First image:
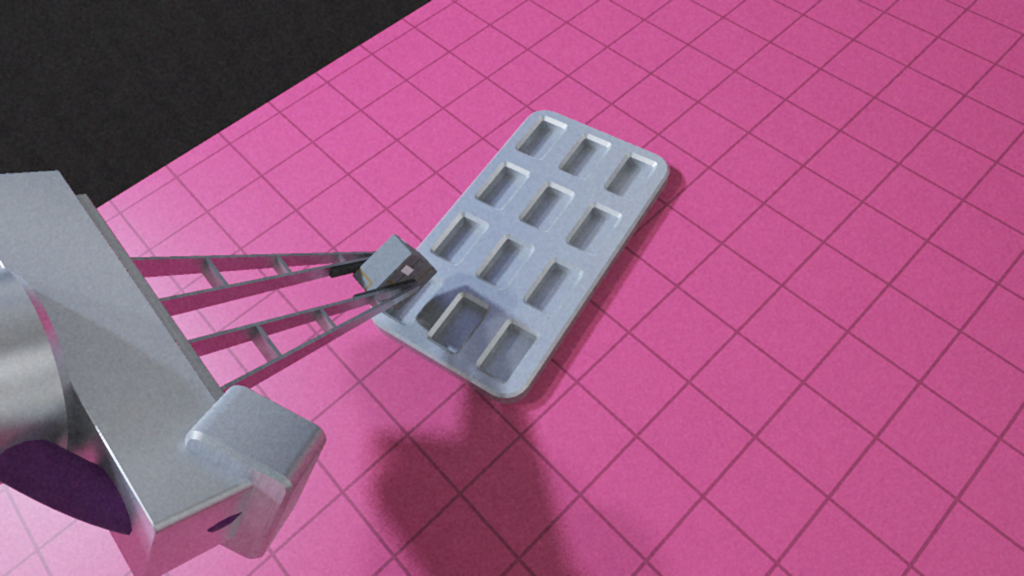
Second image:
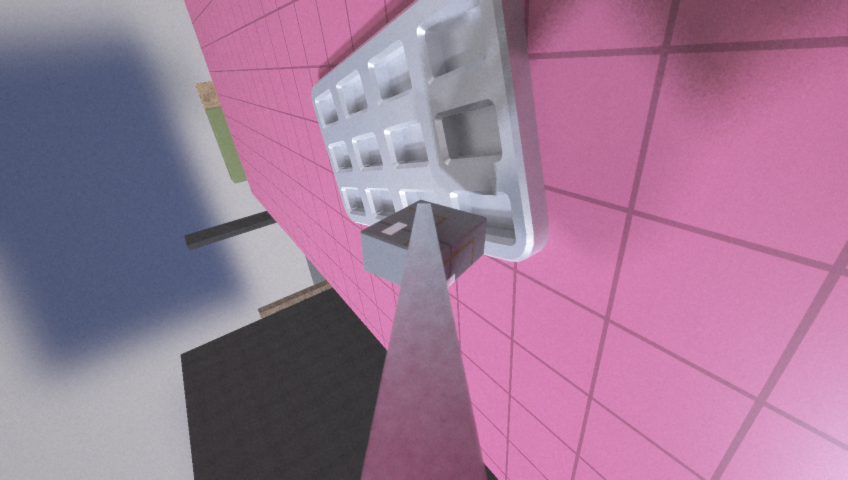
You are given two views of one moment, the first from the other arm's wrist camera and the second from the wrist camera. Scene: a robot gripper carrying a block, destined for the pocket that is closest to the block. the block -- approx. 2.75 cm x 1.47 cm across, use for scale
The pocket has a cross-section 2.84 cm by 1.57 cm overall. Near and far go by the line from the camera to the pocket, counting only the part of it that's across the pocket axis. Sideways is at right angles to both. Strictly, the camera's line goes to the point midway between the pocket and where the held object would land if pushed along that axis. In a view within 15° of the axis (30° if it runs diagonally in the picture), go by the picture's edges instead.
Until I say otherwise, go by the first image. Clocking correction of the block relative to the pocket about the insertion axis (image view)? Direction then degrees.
CCW 17 deg
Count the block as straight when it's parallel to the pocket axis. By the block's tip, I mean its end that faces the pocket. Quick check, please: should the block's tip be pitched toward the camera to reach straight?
Yes
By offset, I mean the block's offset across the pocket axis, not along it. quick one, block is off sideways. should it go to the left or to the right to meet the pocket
to the left
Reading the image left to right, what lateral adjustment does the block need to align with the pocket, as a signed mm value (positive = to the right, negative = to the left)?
-1 mm
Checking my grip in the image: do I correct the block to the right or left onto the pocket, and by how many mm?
Left, 1 mm
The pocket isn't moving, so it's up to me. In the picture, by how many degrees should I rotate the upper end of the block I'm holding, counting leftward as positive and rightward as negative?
-16°
